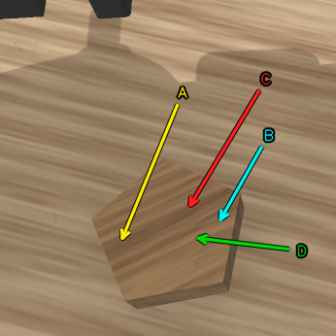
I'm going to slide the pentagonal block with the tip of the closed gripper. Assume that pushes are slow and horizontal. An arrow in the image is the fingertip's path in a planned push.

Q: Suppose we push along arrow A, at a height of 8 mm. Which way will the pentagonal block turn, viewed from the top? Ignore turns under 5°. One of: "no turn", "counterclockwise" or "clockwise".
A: counterclockwise
